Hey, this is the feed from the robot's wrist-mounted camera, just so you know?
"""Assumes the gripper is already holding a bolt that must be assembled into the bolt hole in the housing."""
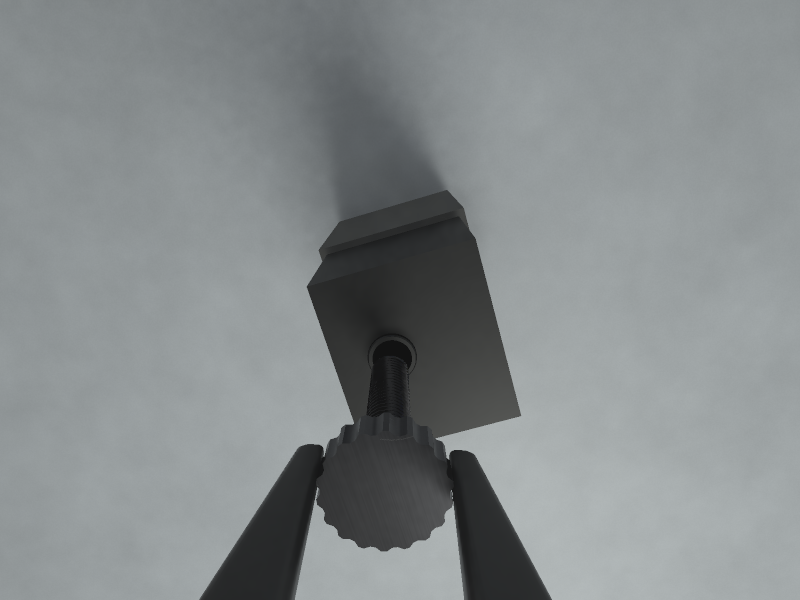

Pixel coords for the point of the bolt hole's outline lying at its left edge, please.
(372, 358)
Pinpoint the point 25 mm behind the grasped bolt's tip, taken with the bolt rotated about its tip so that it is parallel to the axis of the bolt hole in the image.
(388, 408)
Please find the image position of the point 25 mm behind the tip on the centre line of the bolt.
(388, 408)
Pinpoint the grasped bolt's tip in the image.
(390, 372)
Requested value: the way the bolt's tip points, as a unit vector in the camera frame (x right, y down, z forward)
[0.00, -0.27, 0.96]
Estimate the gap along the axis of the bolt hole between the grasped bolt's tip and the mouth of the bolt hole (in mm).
10.5
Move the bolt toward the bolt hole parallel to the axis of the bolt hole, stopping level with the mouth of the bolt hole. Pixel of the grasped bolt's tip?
(390, 359)
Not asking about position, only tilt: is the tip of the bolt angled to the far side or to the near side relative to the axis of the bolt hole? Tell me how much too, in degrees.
0.0°
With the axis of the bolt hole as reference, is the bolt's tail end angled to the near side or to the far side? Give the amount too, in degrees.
0.0°
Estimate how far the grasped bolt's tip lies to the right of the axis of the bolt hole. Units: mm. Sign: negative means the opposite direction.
-0.5
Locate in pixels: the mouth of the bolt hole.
(392, 358)
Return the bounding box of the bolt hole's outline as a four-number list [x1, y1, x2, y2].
[372, 340, 411, 377]
